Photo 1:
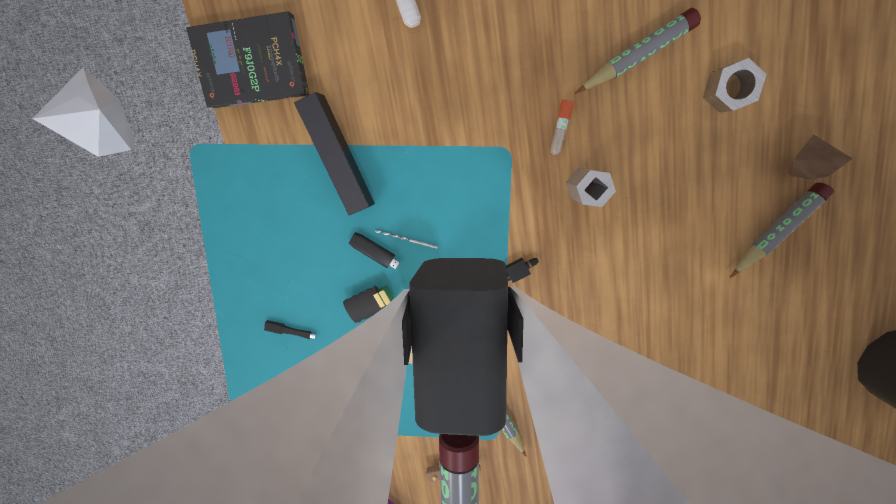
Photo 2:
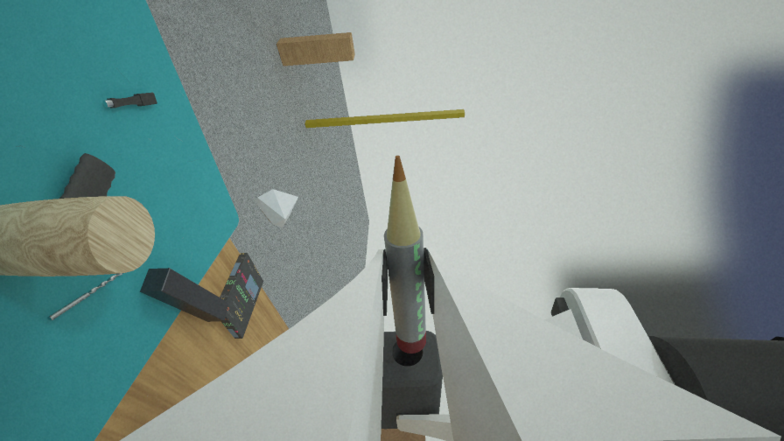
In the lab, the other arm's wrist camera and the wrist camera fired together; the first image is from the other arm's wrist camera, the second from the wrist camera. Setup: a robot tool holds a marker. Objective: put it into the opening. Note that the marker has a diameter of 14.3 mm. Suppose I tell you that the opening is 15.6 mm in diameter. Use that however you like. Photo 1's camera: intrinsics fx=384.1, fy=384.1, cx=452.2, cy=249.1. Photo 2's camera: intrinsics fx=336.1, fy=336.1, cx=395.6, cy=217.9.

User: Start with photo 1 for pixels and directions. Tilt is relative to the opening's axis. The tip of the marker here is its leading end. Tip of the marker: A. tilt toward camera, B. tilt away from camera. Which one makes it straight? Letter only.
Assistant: B
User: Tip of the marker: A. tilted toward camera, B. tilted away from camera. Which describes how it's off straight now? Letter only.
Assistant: A
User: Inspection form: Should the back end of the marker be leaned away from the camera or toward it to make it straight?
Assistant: The back end should be leaned 2° toward the camera.
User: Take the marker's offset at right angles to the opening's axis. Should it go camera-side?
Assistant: No.
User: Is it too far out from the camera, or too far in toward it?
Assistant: Too far in toward the camera, 2 mm.
